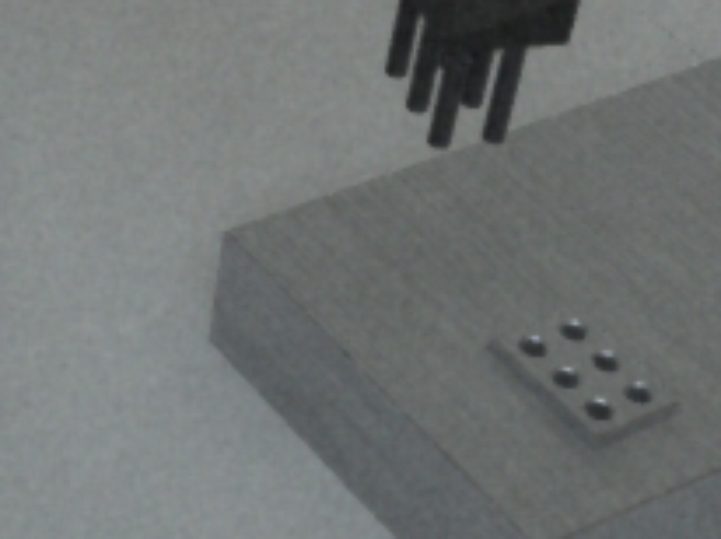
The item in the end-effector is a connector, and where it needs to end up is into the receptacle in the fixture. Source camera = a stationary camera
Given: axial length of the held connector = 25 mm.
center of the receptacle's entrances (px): (586, 369)
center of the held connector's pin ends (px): (444, 104)
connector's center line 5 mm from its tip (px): (455, 55)
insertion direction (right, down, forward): [-0.12, 0.66, 0.74]
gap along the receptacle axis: 34 mm
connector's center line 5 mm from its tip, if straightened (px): (453, 55)
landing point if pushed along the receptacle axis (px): (384, 400)
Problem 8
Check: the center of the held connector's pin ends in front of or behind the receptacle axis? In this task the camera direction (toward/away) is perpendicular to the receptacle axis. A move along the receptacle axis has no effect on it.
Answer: in front
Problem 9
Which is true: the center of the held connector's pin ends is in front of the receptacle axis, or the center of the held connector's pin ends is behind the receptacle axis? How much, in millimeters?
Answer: 11 mm in front
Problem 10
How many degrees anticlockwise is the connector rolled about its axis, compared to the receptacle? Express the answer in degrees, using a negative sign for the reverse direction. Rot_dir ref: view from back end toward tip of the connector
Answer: -16
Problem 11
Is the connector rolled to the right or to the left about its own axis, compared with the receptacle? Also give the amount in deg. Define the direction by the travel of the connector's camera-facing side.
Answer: 16 deg left
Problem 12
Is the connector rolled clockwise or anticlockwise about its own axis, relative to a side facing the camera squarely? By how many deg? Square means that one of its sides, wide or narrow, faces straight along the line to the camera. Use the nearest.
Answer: 29 deg anticlockwise
